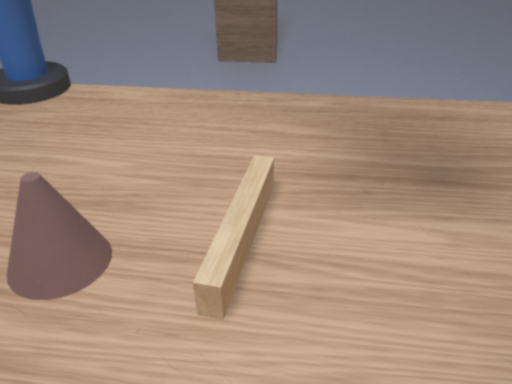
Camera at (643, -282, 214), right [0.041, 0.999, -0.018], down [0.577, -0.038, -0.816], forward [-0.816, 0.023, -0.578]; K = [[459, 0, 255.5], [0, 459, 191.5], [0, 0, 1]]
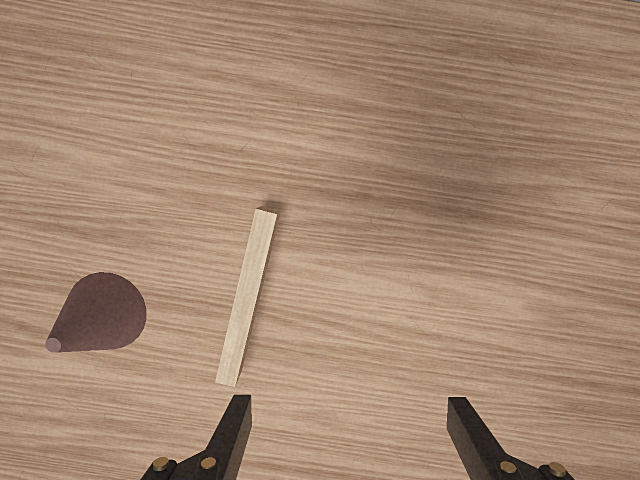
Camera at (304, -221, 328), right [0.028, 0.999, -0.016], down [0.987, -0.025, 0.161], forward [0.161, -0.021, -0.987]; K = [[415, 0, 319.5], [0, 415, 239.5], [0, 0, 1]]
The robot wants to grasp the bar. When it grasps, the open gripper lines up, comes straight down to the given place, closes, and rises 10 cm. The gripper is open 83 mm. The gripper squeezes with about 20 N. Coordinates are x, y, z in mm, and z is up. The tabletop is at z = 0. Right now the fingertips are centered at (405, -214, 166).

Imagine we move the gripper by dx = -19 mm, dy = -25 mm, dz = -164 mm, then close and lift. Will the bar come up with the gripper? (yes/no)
no
